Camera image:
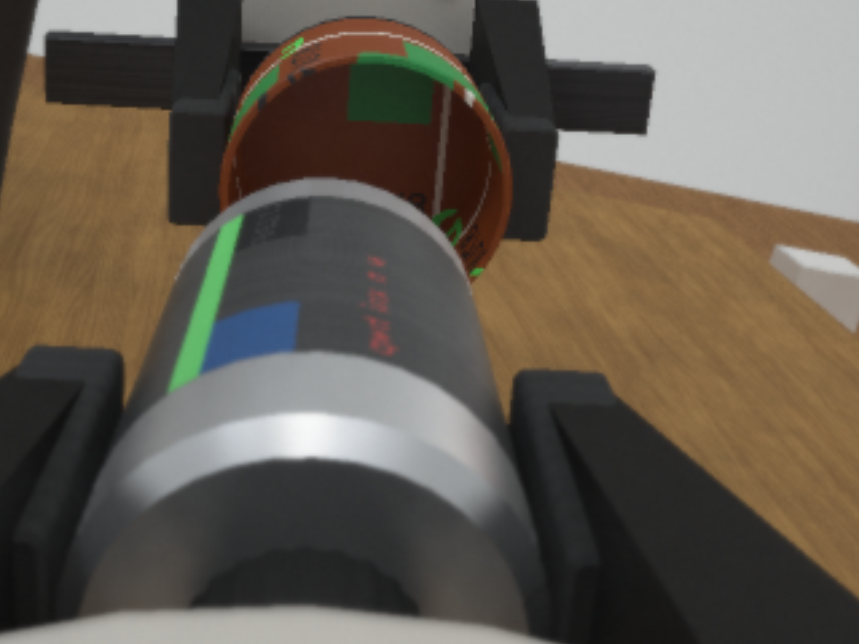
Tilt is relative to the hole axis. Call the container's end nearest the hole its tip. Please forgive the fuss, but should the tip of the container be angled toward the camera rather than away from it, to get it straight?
Yes
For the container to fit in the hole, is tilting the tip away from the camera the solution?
No
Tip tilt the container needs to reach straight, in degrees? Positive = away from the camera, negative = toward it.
-2°
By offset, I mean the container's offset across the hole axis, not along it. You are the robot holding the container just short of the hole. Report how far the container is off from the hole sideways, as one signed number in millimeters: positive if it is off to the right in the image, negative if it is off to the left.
-6.5 mm
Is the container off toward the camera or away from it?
away
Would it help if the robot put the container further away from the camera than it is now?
No
